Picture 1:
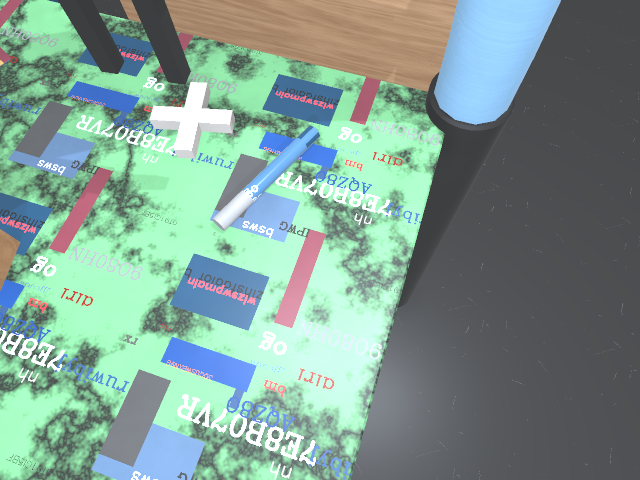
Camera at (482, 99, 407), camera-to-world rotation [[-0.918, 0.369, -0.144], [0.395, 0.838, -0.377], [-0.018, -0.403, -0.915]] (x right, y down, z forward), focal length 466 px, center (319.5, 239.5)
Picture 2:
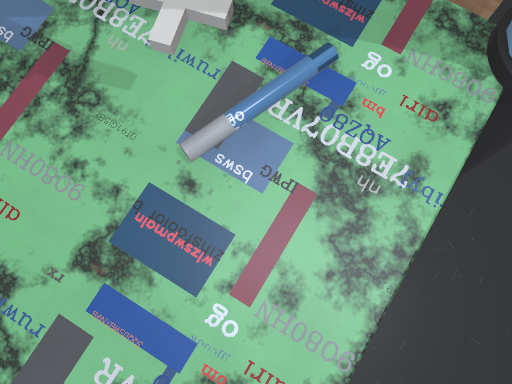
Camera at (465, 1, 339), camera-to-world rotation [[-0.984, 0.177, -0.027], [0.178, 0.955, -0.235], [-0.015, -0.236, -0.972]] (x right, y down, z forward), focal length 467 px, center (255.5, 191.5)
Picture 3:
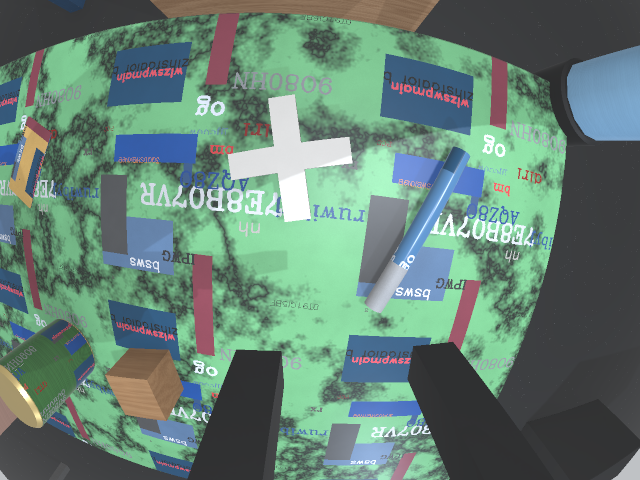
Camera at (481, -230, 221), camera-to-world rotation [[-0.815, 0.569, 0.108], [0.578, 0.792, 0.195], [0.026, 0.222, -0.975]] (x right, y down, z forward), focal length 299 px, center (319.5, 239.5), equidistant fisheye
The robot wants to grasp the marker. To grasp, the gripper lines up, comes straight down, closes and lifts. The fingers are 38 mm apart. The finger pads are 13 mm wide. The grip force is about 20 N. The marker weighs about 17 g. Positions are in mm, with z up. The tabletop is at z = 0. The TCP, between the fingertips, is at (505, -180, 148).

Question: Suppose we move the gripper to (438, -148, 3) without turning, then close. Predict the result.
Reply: It's held firmly, and lifts cleanly.
